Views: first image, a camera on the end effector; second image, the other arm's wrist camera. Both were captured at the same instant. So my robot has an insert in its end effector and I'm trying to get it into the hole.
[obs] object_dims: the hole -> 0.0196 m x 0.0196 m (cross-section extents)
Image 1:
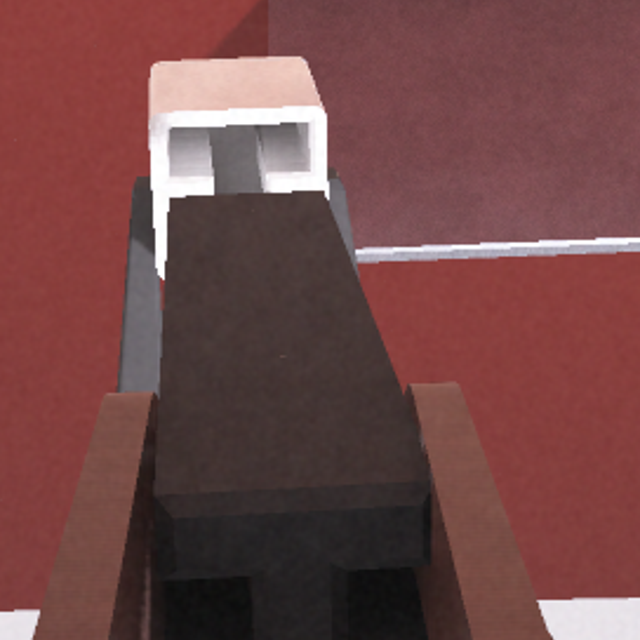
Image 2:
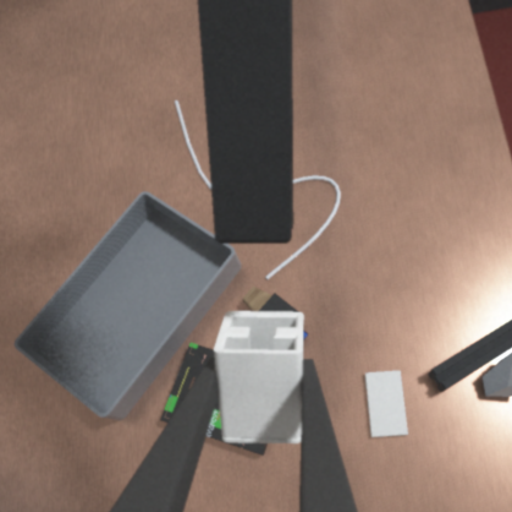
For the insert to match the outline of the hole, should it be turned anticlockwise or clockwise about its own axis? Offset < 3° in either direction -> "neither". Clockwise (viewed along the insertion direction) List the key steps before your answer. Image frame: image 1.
Across its leading end, its midline runs from (182, 269) to (315, 262)
Matched to the hole, that would run from (182, 269) to (315, 262)
So it's rolled about 0°
Final answer: neither
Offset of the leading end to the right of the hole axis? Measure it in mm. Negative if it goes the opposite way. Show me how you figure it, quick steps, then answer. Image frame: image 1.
Leading end at (248, 266), hole at (240, 195)
Gap along the axis ≈ 28.6 mm
Pushed straight in, it lands at (238, 197)
Its miss has a component of 2.1 px to the left
Scale that way ≈ 7.25 px/mm
Offset = 2.1 / 7.25 = 0.3 mm
Final answer: -0.3
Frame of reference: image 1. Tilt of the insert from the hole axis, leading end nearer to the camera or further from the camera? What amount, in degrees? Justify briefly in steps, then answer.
Leading end at (248, 266)
50 mm back along its center line: (268, 397)
If it were straight, that would be at (274, 441)
The difference has a component of 43.5 px nearer to the camera
At about 9.67 px/mm, that's 43.5 / 9.67 = 4.5 mm
Its tail end leans asin(4.5 / 50) = 5° that way, so its leading end points further from the camera
Final answer: 5° further
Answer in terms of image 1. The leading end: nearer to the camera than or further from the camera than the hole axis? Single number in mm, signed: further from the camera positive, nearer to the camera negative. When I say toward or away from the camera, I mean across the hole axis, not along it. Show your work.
Image 1: leading end at (248, 266), hole at (240, 195)
Image 2: leading end at (256, 235), hole at (261, 330)
Let g be the gap along the axis, d the offset away from image 1's camera, and s the offset to the right in image 1
s ≈ -0.3 mm
In image 1 it looks 8.7 mm out along the axis: 0.29 g + 0.96 d = 8.7
In image 2 it looks 24.8 mm out along the axis: 0.87 g - 0.49 d = 24.8
Solving: g = 28.7 mm, d = 0.4 mm
Final answer: 0.4
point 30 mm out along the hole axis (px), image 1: (251, 267)
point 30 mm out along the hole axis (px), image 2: (257, 230)
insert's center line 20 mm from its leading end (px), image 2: (253, 154)
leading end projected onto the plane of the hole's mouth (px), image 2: (260, 331)
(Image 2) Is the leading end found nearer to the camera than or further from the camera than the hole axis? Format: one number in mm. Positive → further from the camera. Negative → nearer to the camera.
-0.3
